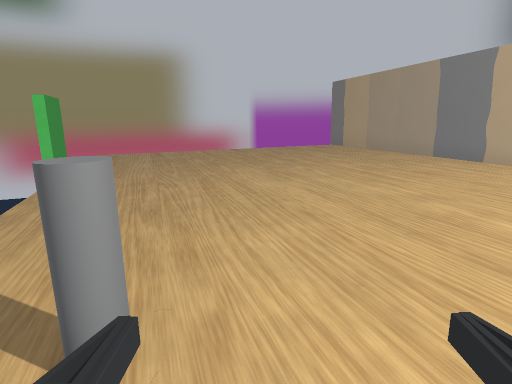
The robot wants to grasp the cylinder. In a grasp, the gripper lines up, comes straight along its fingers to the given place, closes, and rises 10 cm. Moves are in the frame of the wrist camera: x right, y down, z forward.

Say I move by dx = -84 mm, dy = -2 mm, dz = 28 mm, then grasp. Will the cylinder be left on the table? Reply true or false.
true

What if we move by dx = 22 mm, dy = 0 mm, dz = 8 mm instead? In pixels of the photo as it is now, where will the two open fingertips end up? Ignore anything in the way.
(212, 319) and (498, 316)

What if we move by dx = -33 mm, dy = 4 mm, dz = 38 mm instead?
(96, 301) and (319, 298)

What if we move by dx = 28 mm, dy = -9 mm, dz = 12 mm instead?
(232, 288) and (508, 285)

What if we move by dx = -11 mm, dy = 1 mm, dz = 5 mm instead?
(110, 326) and (405, 323)

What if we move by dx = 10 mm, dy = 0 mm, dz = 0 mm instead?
(173, 329) and (482, 326)

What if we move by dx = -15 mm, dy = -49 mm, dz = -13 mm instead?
(70, 169) and (422, 164)

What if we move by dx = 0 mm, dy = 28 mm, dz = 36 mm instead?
(170, 358) and (397, 356)
